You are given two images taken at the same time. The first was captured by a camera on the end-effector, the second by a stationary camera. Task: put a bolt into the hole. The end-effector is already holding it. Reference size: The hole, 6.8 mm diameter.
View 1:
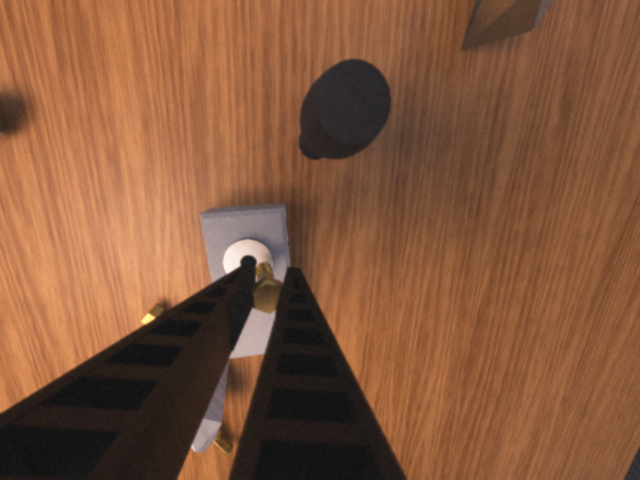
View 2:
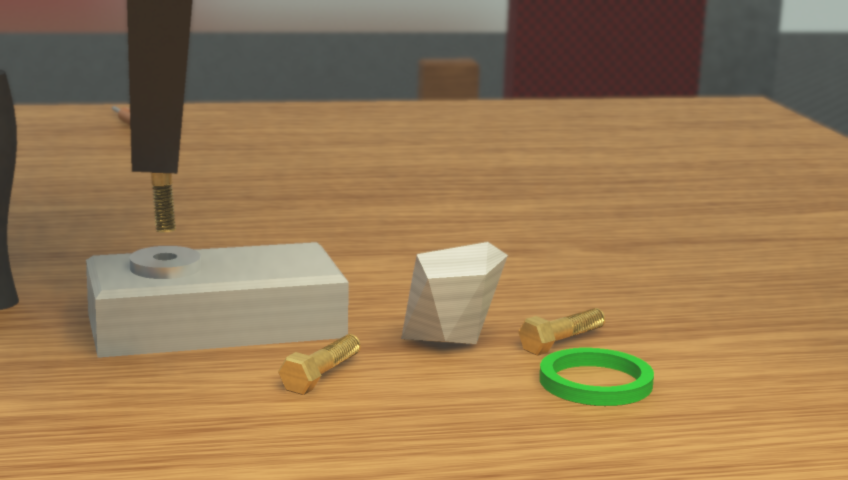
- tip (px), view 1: [264, 268]
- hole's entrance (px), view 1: [248, 262]
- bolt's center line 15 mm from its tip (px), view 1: [266, 282]
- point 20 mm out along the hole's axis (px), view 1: [240, 283]
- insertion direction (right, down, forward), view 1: [-0.13, -0.26, 0.96]
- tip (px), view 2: [165, 230]
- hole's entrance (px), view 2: [165, 256]
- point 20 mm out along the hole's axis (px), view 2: [163, 187]
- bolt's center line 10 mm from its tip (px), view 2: [163, 195]
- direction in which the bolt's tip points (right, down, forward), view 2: [0.05, 0.98, 0.19]
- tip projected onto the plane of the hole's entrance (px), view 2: [166, 249]
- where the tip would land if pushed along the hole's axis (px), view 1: [265, 263]
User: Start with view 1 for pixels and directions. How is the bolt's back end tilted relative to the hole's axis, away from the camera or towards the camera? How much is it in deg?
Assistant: 5.1 deg towards
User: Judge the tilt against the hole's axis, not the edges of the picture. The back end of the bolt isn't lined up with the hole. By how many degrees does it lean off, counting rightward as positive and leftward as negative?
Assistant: +6.0°
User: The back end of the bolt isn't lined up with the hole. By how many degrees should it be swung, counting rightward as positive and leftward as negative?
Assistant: -6.0°
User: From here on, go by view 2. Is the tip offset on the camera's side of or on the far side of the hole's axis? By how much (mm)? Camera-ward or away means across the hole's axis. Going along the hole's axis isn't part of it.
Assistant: 7 mm to the far side
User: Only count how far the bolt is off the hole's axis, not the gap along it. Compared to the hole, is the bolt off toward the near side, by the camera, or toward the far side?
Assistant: Toward the far side, 7 mm.
